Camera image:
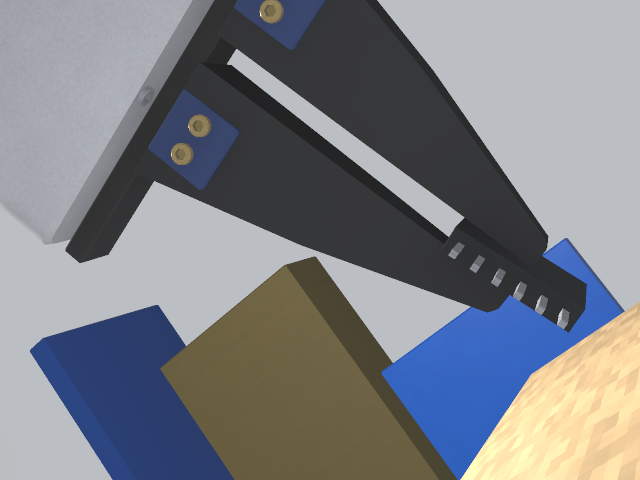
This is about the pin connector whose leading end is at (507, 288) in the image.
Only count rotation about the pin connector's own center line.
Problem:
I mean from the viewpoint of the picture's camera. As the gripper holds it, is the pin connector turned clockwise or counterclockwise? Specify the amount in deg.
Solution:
counterclockwise, 4.9 degrees
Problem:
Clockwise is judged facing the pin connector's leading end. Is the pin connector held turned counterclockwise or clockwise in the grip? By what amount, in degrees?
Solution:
counterclockwise, 4.9 degrees
